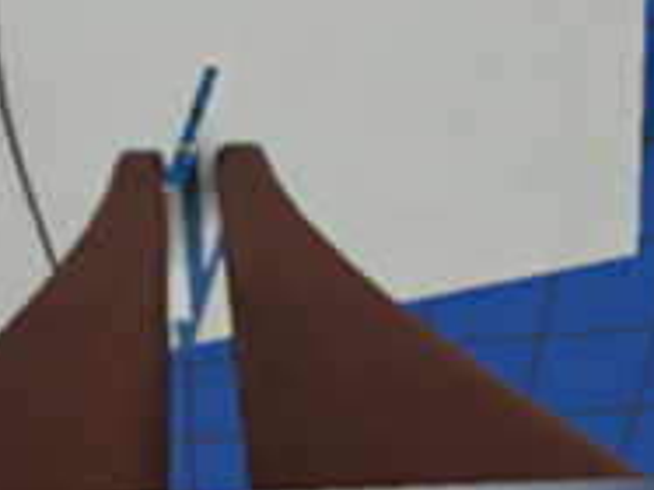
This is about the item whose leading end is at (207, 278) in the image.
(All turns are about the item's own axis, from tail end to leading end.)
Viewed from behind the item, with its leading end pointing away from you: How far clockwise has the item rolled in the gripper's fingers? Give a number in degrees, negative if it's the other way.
17
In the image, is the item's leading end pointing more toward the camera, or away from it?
Away
